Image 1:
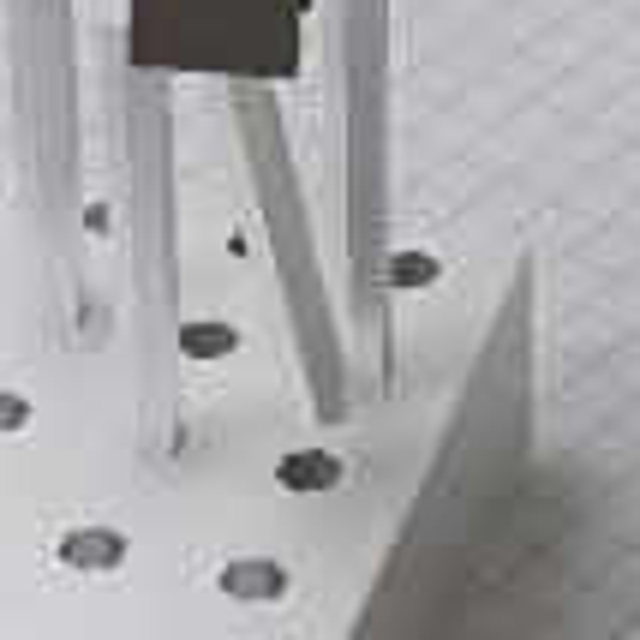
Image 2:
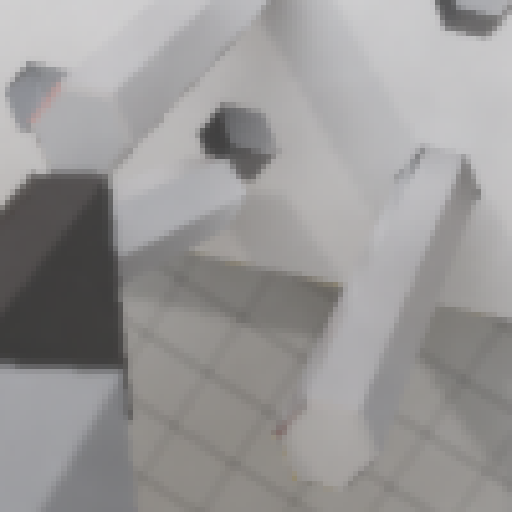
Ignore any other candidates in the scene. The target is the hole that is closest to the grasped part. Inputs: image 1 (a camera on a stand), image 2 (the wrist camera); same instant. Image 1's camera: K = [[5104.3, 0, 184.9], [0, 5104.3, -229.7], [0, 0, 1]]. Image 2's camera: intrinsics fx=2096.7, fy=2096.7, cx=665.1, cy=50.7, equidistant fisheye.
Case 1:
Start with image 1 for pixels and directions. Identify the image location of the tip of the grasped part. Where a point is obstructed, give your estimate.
(324, 412)
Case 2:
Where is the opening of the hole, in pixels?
(308, 470)
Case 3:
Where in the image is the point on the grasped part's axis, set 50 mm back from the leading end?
(239, 93)
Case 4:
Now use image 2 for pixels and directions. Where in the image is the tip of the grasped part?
(208, 192)
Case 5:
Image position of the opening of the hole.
(237, 142)
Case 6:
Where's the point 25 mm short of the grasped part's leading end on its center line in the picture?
(135, 225)
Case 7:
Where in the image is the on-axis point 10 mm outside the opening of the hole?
(216, 170)
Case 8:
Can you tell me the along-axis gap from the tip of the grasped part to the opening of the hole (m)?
0.010 m
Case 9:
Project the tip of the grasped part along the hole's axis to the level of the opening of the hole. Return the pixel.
(230, 163)
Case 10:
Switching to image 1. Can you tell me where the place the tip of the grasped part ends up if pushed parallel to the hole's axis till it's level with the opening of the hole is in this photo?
(325, 476)
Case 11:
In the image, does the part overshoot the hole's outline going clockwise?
No.
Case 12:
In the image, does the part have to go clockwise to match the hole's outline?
Yes.
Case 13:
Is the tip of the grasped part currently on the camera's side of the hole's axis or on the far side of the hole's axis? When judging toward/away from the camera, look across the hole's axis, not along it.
camera's side
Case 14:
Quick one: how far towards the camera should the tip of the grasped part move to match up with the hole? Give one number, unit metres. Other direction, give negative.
-0.001
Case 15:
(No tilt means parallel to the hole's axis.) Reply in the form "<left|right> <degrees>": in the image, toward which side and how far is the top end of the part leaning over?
left 11
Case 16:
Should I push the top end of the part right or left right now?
Right
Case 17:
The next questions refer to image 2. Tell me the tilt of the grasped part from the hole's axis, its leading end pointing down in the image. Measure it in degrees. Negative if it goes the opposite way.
+11
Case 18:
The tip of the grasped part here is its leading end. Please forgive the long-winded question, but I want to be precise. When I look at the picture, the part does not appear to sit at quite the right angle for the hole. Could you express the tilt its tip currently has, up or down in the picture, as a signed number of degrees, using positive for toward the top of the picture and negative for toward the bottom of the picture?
-11°
